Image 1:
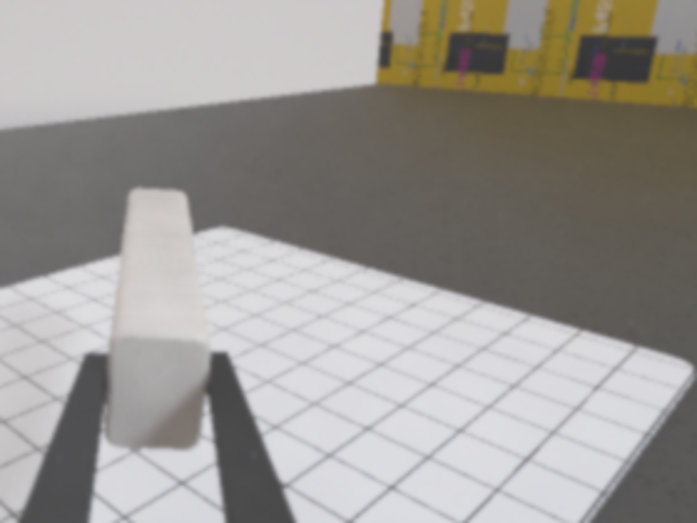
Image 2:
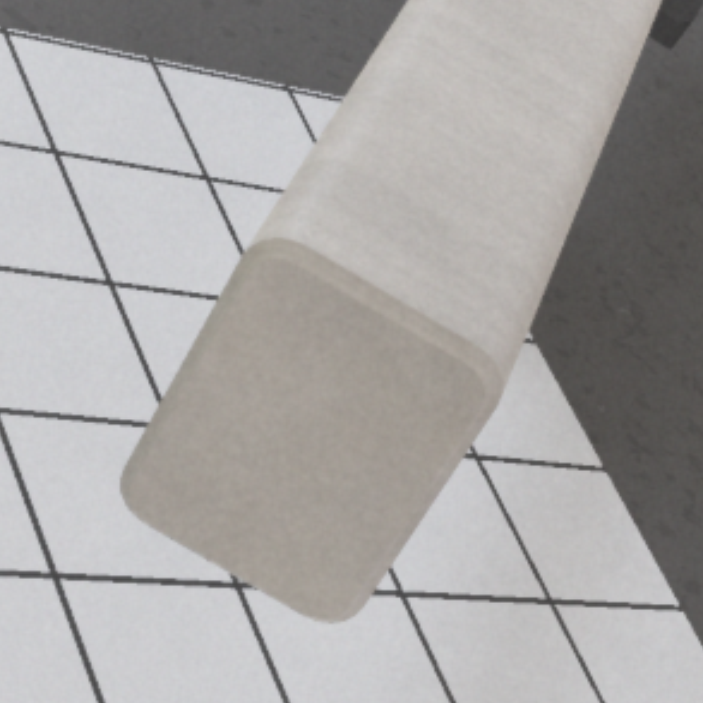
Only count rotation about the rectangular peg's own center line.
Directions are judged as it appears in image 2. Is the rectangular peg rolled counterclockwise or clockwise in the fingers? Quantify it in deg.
counterclockwise, 4°
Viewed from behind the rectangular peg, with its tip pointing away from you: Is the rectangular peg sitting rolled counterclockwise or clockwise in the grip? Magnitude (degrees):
clockwise, 4°
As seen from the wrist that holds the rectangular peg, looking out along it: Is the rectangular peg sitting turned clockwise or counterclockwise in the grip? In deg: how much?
clockwise, 4°
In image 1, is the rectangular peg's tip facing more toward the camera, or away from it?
away
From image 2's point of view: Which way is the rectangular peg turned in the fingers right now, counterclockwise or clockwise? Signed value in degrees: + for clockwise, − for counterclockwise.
-4
